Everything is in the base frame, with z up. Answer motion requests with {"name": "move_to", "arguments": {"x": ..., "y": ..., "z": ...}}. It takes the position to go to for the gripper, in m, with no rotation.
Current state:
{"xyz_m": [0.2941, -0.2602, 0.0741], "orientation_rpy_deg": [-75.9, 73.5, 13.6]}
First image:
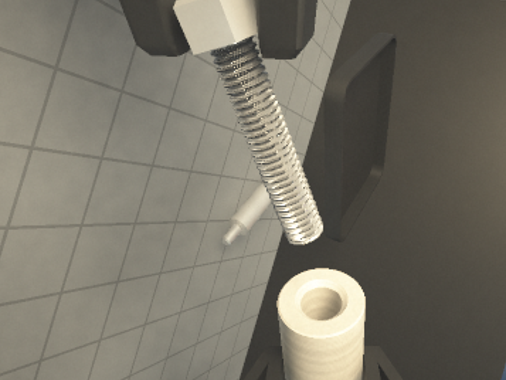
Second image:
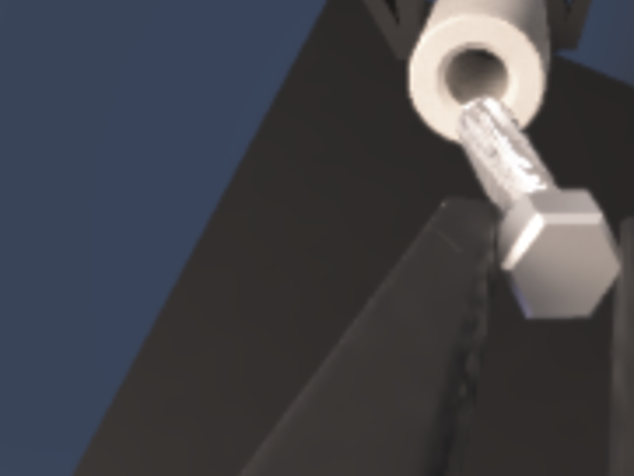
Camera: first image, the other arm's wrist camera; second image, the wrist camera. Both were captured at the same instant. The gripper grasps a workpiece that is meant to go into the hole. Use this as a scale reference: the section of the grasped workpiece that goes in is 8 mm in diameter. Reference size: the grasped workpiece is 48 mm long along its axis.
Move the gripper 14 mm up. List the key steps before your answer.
Now at [0.2941, -0.2602, 0.0741]
Move by [0.0000, 0.0000, 0.0140]
x: 0.2941 + 0.0000 = 0.2941
y: -0.2602 + 0.0000 = -0.2602
z: 0.0741 + 0.0140 = 0.0881
Answer: {"name": "move_to", "arguments": {"x": 0.2941, "y": -0.2602, "z": 0.0881}}

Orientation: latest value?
[-75.9, 73.5, 13.6]
